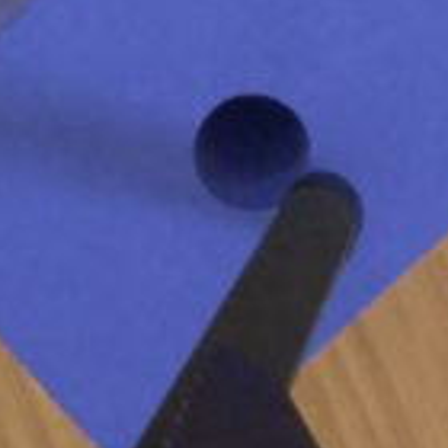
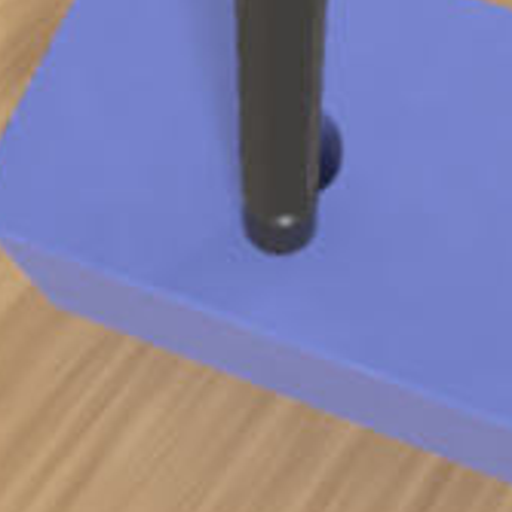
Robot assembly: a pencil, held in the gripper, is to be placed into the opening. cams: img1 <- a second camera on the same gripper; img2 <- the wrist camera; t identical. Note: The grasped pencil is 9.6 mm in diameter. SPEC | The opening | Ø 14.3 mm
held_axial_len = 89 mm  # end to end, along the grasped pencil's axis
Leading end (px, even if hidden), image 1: x=325, y=210
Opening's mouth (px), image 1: x=252, y=152
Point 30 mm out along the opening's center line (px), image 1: x=261, y=277
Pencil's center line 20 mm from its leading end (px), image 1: x=296, y=267
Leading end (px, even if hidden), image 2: x=279, y=226
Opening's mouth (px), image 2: x=291, y=149
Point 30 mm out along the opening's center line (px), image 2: x=292, y=56
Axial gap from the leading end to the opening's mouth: 1.2 mm
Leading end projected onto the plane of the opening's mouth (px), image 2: x=279, y=228
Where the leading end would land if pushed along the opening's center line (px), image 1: x=324, y=205
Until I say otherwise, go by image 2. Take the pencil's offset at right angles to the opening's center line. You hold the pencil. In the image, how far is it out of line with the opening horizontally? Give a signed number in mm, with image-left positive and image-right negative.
+1.5 mm
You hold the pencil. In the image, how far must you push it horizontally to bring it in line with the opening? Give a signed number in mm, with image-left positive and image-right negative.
-1.5 mm
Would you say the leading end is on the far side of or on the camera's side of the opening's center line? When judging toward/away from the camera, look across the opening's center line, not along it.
Camera's side
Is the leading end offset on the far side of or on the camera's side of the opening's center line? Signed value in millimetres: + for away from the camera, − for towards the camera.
-10.8
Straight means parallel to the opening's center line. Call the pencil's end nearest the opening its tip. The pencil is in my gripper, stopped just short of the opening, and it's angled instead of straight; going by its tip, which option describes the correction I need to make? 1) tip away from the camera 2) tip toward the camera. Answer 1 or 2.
1
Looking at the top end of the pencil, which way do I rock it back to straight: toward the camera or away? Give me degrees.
Toward the camera, 15.7°
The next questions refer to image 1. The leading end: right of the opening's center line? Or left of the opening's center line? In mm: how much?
Right, 7.9 mm
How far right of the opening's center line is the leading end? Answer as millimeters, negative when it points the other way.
7.9
